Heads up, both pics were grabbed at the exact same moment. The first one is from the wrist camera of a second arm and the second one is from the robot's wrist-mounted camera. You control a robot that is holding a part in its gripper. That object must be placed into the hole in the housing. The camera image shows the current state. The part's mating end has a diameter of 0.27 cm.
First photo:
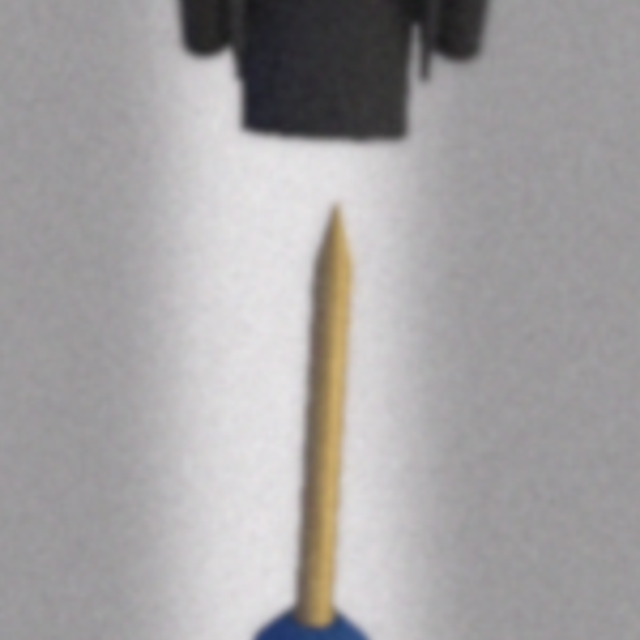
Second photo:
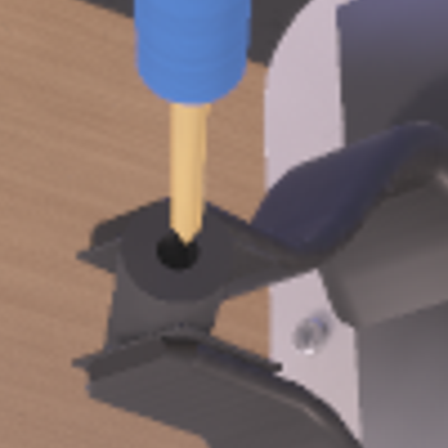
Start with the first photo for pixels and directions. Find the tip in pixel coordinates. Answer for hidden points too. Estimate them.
x=336, y=201

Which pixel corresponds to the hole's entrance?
x=323, y=133

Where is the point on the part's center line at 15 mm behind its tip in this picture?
x=323, y=432

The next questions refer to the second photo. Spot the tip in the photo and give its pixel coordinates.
x=186, y=241

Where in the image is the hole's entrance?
x=177, y=250

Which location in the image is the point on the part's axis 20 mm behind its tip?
x=189, y=126

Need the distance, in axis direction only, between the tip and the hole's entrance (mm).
4.0

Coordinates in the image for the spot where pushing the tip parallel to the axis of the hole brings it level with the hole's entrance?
x=181, y=261

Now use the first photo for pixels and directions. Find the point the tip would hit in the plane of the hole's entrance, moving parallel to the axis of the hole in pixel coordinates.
x=339, y=135

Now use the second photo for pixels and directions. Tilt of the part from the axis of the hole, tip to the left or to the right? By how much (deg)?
5.5° right

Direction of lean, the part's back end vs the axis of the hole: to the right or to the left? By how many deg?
5.5° left
